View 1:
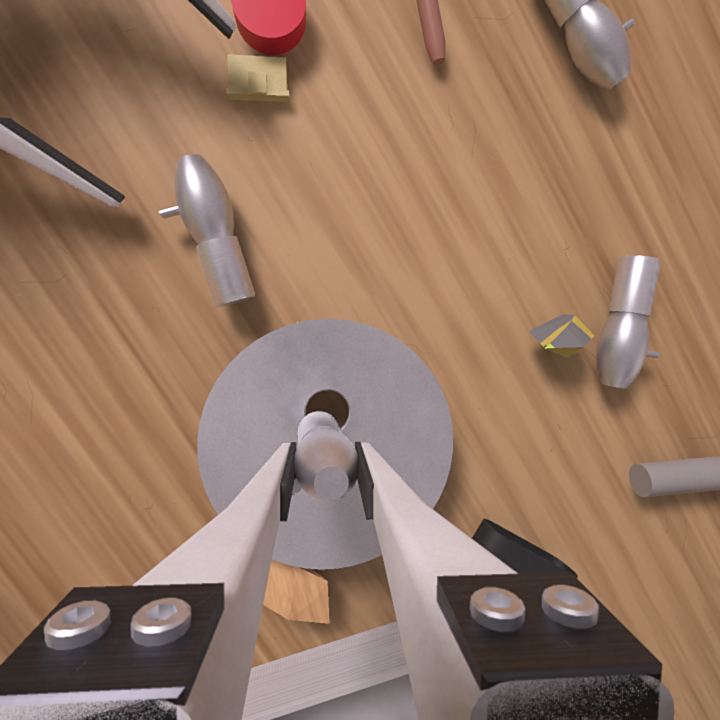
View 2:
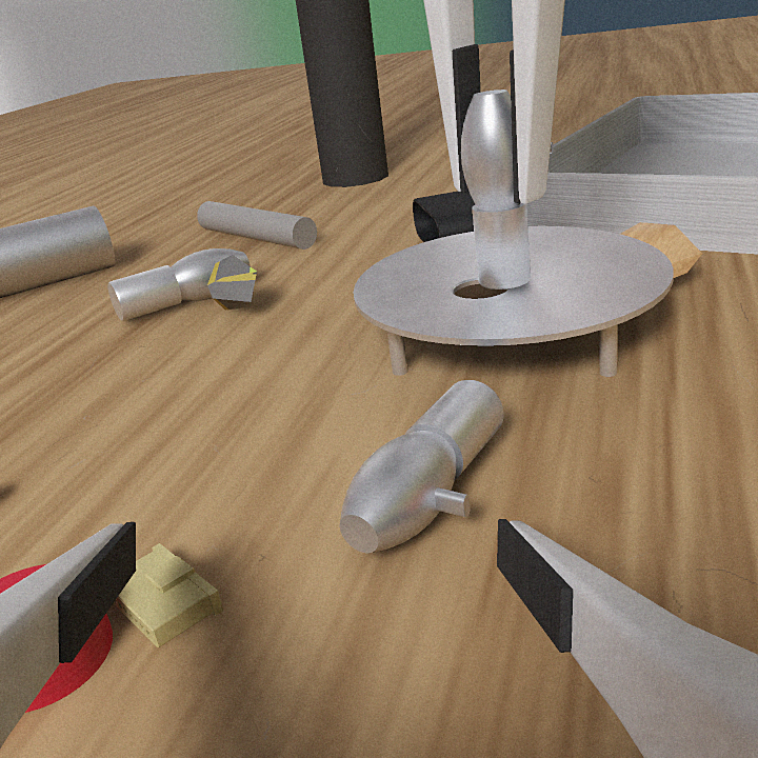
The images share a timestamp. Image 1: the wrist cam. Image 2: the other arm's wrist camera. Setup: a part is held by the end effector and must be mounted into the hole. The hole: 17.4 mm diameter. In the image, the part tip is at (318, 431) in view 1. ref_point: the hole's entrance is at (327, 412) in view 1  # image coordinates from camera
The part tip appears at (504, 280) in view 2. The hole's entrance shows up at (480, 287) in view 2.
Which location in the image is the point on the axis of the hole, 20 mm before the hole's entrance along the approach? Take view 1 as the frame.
(330, 423)

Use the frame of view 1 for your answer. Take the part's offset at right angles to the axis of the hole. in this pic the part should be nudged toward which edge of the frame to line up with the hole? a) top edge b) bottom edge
a

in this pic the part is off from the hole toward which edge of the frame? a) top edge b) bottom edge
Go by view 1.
b

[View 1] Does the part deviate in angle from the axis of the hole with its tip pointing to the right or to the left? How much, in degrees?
2° left

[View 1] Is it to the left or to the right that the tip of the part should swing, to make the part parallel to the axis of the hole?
right

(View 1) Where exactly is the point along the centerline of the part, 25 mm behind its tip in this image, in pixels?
(323, 449)

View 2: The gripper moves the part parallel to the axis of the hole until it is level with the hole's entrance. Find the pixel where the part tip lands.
(504, 282)

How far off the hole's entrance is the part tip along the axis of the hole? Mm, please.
0.4 mm

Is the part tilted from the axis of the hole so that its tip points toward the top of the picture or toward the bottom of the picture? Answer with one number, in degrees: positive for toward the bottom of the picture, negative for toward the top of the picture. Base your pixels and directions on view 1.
-1

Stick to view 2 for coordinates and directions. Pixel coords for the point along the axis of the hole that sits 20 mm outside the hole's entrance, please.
(476, 226)

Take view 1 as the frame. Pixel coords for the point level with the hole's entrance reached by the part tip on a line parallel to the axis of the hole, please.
(318, 431)

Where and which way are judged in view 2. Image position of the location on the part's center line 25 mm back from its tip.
(498, 202)

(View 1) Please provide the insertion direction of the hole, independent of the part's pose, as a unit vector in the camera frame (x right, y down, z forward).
[-0.11, -0.09, 0.99]

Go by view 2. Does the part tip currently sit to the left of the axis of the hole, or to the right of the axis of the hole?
right

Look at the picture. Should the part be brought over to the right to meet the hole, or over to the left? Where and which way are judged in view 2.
left
